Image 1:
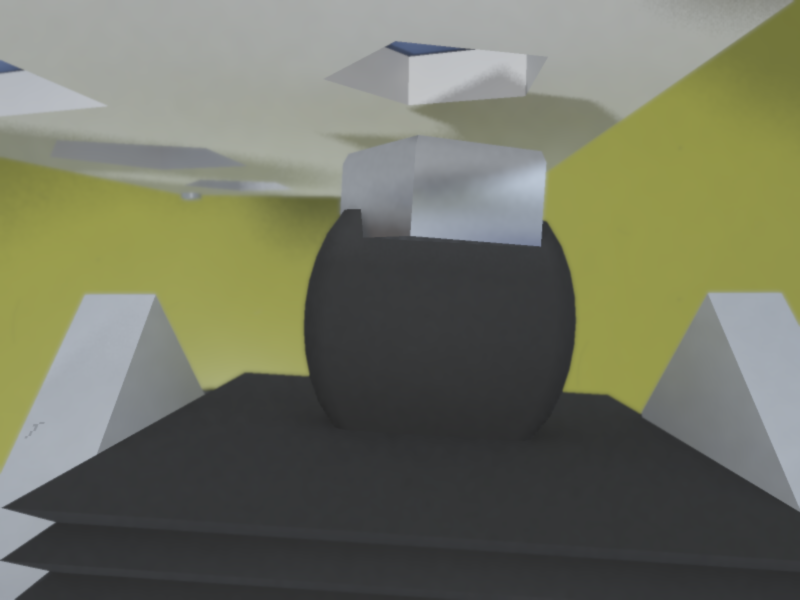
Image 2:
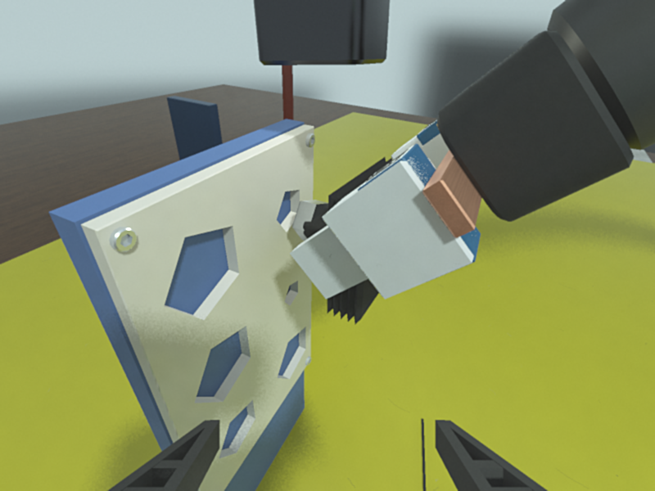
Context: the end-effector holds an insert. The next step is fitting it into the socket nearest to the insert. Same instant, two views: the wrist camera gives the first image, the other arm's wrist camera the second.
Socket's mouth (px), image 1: (439, 78)
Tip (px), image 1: (448, 159)
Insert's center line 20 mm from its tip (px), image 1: (437, 339)
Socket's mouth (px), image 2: (289, 209)
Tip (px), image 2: (304, 217)
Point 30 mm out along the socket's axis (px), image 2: (343, 224)
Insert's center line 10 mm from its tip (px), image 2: (321, 222)
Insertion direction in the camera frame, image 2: [-0.89, -0.28, 0.35]
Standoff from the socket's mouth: 7.7 mm
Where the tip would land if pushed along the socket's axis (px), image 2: (291, 214)
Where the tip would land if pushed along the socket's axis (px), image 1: (449, 87)
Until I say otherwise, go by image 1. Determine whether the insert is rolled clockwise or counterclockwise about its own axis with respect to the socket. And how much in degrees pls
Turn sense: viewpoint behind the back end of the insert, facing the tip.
2° clockwise
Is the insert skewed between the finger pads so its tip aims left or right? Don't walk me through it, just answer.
Right
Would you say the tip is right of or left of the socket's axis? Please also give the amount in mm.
1.1 mm right
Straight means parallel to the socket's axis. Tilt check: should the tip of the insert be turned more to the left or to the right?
left
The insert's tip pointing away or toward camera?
away
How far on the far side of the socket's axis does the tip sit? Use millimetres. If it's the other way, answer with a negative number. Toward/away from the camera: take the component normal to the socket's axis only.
+3.2
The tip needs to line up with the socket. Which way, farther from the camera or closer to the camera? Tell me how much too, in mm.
3.2 mm closer
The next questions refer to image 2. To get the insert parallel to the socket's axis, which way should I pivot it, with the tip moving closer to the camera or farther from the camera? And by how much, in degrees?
4° closer
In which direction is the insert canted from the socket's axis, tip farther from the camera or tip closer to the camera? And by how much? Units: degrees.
4° farther
